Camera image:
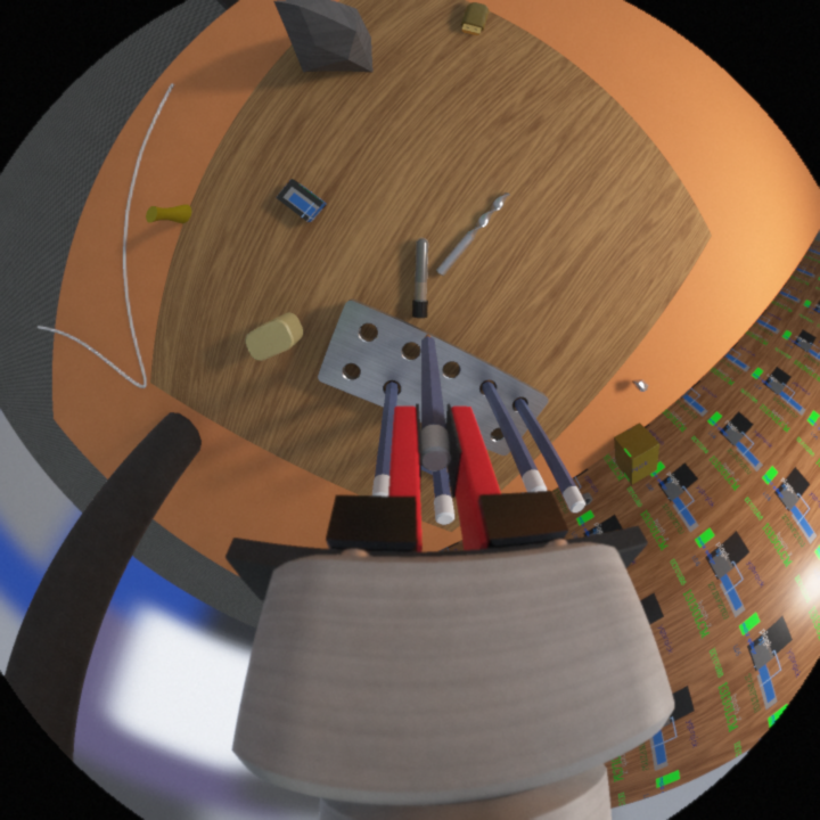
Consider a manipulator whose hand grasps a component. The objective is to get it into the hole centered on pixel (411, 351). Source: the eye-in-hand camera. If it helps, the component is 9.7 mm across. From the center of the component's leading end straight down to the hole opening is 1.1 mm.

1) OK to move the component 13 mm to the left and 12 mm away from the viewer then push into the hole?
Not yet. Swing the component's back end 2° to the right, pivoting on its leading end. Then make that move, and guide it straight in.
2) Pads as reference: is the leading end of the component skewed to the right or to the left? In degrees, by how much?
Right, 3°
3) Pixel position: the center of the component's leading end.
(427, 334)
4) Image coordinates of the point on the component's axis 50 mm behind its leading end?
(429, 358)
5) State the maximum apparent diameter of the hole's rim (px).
19 px
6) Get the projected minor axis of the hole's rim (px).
18 px
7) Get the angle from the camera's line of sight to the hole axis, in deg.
19°
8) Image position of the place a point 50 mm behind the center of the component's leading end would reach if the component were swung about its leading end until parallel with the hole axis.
(433, 359)
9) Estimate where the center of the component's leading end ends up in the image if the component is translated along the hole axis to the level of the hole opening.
(427, 334)
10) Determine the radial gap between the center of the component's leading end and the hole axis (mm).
18 mm
